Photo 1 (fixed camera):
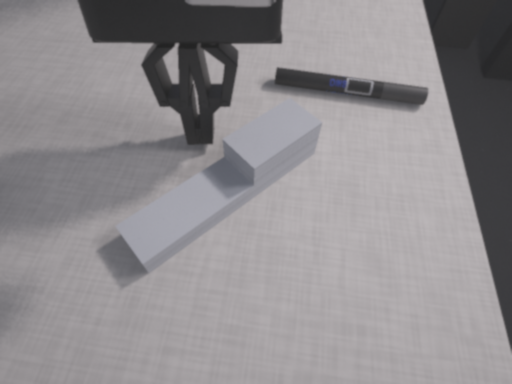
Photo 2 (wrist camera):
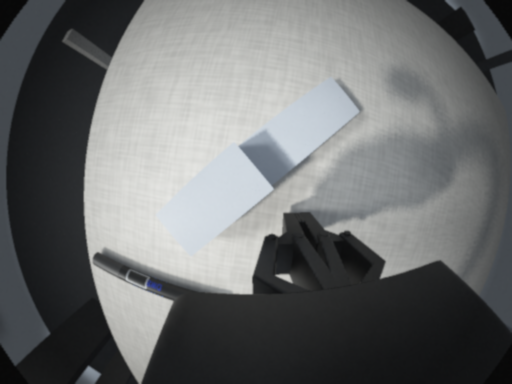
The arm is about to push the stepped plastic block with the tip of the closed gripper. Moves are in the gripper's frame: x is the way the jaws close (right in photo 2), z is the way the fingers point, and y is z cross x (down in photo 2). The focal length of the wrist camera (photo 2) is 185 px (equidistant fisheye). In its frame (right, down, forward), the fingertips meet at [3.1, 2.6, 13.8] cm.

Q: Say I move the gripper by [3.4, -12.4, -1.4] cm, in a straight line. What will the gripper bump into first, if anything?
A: Nothing

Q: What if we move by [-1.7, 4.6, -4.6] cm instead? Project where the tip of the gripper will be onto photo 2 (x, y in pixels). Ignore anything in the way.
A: [275, 312]

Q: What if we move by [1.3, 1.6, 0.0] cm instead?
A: [309, 242]
